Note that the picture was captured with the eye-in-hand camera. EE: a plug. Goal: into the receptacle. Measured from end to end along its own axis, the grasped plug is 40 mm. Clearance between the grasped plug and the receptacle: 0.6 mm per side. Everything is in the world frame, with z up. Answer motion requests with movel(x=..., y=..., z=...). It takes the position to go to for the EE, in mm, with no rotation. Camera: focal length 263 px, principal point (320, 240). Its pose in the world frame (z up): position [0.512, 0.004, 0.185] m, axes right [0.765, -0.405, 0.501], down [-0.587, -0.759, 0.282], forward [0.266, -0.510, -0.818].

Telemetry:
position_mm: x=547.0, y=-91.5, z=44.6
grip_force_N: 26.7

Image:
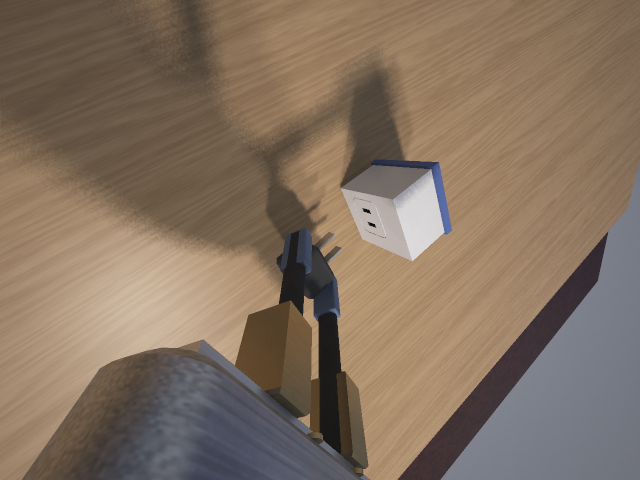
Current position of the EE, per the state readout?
x=547.0, y=-91.5, z=44.6
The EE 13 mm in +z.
movel(x=547.0, y=-91.5, z=57.6)
